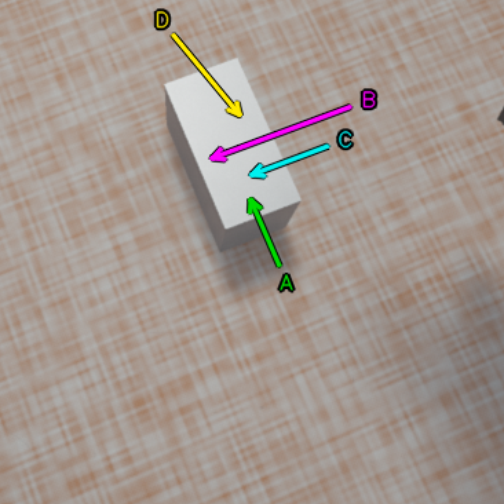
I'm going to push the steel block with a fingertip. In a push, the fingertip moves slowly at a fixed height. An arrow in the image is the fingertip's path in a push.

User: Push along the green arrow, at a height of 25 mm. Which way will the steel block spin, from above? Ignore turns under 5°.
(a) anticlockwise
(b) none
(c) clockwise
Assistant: b
